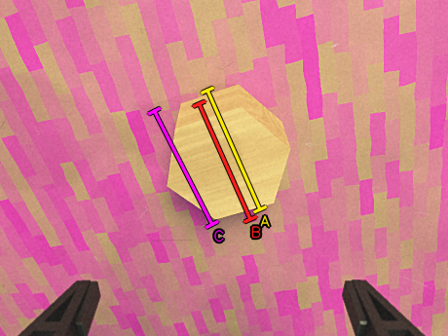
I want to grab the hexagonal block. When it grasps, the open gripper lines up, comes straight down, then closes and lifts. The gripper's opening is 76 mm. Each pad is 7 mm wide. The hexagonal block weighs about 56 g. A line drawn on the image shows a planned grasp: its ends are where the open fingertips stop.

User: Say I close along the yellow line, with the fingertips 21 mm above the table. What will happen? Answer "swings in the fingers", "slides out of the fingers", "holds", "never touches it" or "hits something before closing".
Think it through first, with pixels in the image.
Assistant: Open fingertips: [207, 90] and [260, 209]
Way in: clear.
The fingers overlap it by 12 mm from their tips.
Width at the pads: 56 mm
Once gripped, the pads press on it head-on.
Weight: about 56 g
Center of mass: [226, 152], 5 mm horizontally from the middle of where it's gripped
The pads can hold that.
Answer: holds
